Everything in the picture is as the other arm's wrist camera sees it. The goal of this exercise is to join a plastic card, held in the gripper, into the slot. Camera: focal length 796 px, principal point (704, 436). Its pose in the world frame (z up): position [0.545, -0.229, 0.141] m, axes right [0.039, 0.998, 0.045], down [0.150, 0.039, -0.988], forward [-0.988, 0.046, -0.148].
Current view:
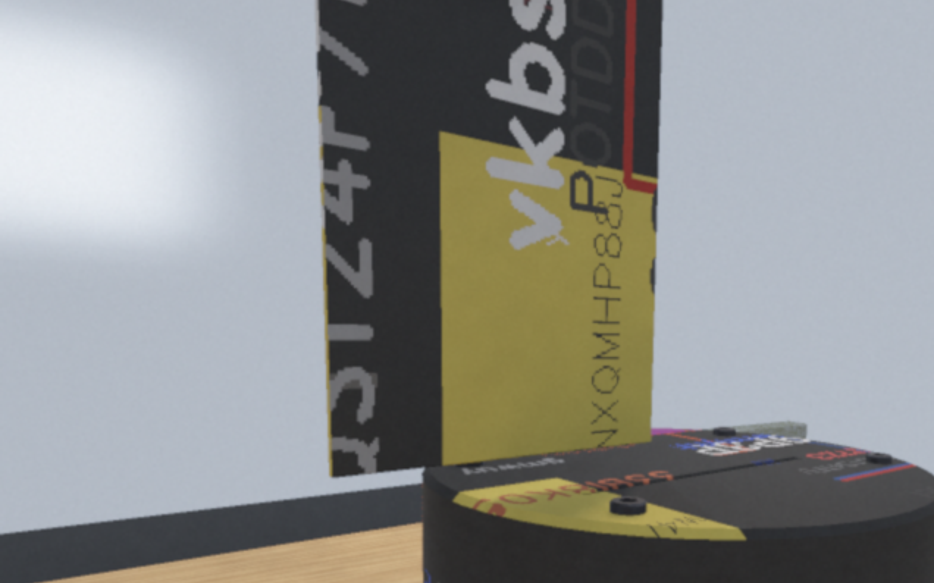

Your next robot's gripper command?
Move the plastic card 30 mm to the right and 17 mm away from the viewer. Then guide it straight in.
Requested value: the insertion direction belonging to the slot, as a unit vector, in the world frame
[0.00, 0.00, -1.00]
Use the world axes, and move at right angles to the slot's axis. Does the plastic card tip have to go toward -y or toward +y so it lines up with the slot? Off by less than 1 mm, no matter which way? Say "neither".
+y
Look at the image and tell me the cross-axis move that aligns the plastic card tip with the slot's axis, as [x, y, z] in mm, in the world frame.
[-19.1, 28.9, 0.0]
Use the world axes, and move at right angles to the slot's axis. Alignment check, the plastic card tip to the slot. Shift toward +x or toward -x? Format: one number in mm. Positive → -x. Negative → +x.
+19
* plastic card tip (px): (516, 456)
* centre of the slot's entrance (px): (703, 473)
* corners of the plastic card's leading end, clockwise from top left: (340, 476), (641, 442), (645, 442), (343, 477)
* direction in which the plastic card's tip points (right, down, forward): [-0.04, 0.99, 0.14]
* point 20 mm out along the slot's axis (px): (709, 358)
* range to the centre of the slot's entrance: 13.9 cm
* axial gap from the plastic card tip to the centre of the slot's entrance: 5 mm
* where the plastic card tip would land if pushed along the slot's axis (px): (516, 491)
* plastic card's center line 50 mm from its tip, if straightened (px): (520, 103)
